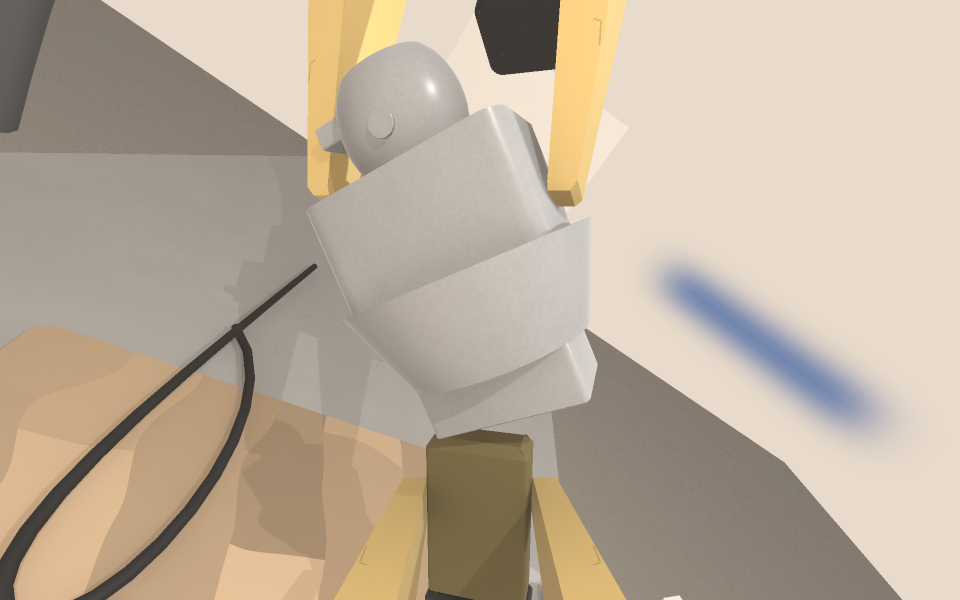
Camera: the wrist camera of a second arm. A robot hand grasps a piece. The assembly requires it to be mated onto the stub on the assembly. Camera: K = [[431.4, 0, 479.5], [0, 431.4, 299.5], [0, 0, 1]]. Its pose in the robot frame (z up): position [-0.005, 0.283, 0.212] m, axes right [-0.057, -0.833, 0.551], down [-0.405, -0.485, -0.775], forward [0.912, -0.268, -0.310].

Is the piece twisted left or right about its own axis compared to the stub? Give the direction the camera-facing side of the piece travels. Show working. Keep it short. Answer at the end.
Across its leading end, its midline runs from (453, 418) to (595, 380)
Matched to the stub, that would run from (451, 421) to (595, 377)
So it's rolled about 6° left
=> left
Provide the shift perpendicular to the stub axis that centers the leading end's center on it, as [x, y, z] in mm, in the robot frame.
[2.1, 6.7, -4.9]
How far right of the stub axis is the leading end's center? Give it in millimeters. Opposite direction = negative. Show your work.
Leading end at (519, 400), stub at (480, 435)
Gap along the axis ≈ 9.0 mm
Pushed straight on, it lands at (518, 439)
Its miss has a component of 38.3 px right
Scale that way ≈ 4.52 px/mm
Offset = 38.3 / 4.52 = 8.5 mm
=> 8.5
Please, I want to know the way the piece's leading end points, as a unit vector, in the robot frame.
[-0.32, -0.79, -0.53]
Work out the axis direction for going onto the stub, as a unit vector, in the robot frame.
[-0.24, -0.52, -0.82]
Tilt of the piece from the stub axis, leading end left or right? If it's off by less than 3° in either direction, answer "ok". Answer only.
right
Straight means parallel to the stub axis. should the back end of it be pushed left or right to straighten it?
right
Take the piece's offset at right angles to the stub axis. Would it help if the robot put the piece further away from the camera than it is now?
Yes
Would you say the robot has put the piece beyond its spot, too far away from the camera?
No
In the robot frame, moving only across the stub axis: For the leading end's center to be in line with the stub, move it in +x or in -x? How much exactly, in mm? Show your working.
Move right ≈ -8.5 mm, along [-0.11, -0.83, 0.55]
Move away from the camera ≈ 1.2 mm, along [0.97, -0.22, -0.14]
x: -8.5 × -0.11 + 1.2 × 0.97 = 2.1 mm
=> 2.1 mm +x
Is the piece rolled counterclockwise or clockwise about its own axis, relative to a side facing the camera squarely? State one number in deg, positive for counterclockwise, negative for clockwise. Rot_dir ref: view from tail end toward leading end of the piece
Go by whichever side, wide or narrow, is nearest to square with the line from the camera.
-23
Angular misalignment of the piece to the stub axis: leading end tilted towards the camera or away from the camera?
towards
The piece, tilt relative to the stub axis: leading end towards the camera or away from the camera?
towards
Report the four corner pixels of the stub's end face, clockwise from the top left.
(442, 423), (528, 433), (523, 449), (431, 437)
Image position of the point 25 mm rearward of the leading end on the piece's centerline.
(475, 294)
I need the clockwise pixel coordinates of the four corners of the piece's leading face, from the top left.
(469, 399), (598, 363), (590, 402), (435, 441)
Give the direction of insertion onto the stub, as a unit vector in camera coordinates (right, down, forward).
[-0.01, 0.98, 0.18]
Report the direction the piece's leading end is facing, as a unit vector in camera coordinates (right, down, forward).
[0.38, 0.92, 0.08]
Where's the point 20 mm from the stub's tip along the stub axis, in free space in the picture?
(481, 349)
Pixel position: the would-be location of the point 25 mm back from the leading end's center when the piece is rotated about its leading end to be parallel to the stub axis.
(522, 286)
